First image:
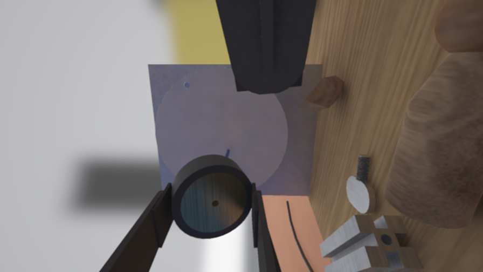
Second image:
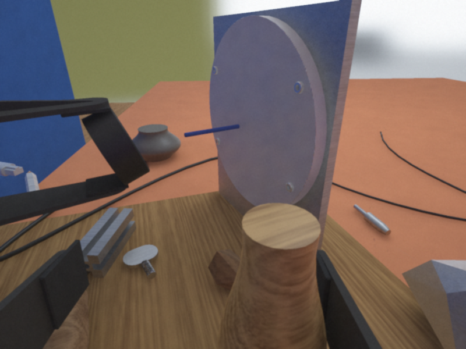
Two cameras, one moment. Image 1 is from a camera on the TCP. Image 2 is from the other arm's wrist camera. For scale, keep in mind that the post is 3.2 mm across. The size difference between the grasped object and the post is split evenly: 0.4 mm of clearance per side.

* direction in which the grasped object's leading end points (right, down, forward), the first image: [-0.32, -0.26, 0.91]
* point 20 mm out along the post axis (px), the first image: (219, 181)
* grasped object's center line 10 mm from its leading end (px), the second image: (115, 147)
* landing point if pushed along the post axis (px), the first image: (218, 164)
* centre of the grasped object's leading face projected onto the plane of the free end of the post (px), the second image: (185, 130)
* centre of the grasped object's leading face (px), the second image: (130, 139)
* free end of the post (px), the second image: (184, 135)
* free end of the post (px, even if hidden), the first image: (223, 169)
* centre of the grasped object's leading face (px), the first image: (209, 188)
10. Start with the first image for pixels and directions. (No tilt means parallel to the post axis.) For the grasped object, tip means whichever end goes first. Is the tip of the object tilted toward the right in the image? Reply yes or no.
no
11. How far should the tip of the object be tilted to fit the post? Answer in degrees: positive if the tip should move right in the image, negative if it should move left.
+20°
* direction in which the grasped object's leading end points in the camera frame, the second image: [0.81, -0.52, 0.26]
